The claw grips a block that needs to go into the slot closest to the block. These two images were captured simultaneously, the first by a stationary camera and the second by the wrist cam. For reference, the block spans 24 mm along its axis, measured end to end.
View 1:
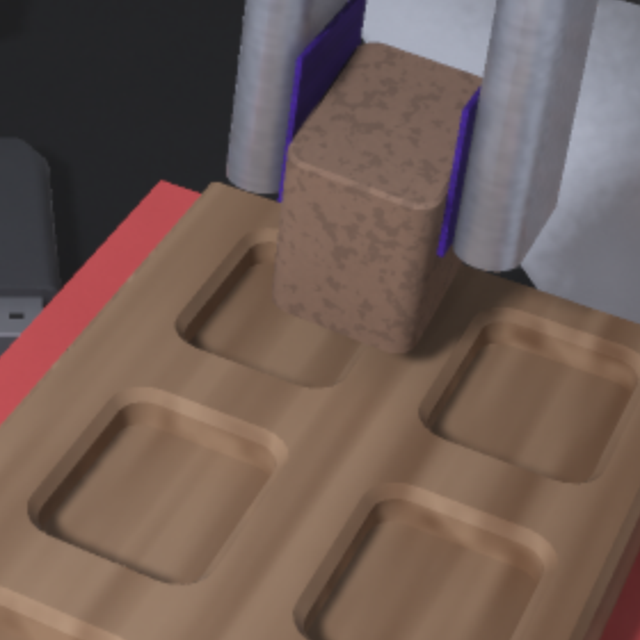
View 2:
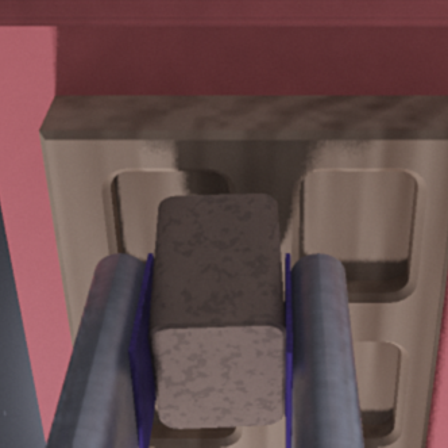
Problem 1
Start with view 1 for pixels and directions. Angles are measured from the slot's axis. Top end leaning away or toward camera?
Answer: toward
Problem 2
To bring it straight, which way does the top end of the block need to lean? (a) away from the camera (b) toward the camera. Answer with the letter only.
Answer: a
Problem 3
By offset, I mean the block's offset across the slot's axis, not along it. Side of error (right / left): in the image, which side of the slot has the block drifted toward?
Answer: Right
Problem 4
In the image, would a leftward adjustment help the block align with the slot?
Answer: Yes
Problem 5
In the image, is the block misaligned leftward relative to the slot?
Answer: No
